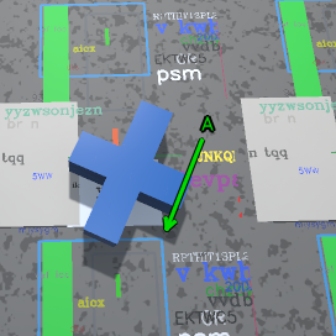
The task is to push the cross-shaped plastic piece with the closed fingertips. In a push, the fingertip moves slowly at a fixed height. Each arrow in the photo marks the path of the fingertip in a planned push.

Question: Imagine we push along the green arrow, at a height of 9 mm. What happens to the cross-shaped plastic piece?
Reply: It slides, and turns clockwise by about 45° (seen from above).

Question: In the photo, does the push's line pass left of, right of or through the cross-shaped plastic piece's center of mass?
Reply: Right of it

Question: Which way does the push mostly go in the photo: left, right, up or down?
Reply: down

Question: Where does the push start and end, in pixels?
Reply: From [202, 140] to [166, 229]
